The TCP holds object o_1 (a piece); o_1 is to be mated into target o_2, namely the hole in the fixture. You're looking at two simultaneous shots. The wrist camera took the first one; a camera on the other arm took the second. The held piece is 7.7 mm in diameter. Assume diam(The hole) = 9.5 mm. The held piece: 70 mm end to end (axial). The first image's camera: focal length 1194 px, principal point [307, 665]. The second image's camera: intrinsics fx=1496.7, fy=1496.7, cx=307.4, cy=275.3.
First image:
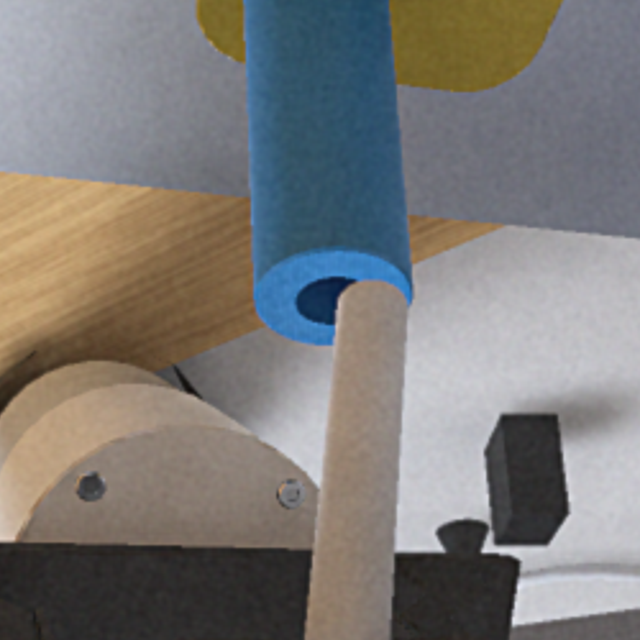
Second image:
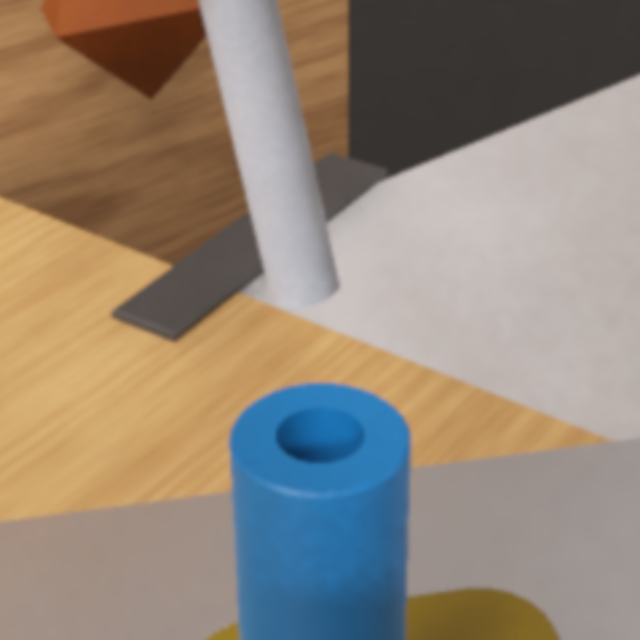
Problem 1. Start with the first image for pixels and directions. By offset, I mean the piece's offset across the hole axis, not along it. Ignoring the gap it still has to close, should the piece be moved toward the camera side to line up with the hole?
No
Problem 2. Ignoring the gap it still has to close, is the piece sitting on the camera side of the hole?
Yes
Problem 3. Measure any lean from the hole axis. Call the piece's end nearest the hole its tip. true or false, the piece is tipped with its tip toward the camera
false
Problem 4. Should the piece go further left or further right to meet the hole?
left
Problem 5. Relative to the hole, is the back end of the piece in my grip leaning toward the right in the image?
No
